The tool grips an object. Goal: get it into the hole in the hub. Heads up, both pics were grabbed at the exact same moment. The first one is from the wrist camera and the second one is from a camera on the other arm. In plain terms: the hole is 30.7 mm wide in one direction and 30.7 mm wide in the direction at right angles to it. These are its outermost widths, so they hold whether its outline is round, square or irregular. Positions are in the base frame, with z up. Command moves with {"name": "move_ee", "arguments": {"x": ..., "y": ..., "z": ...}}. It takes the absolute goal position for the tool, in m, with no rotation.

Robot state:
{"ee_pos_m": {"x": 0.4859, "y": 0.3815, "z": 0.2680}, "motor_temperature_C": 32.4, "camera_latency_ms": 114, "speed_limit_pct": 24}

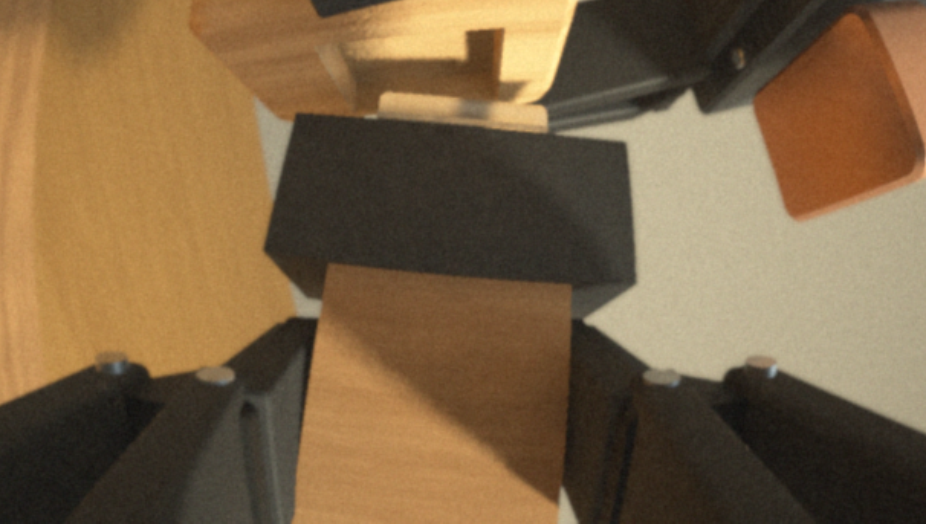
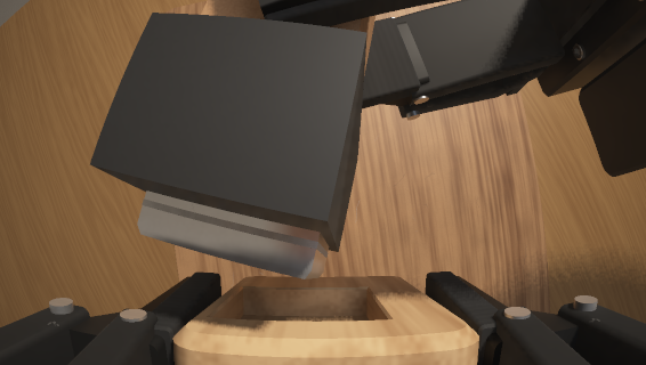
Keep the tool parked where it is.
{"name": "move_ee", "arguments": {"x": 0.4859, "y": 0.3815, "z": 0.2680}}
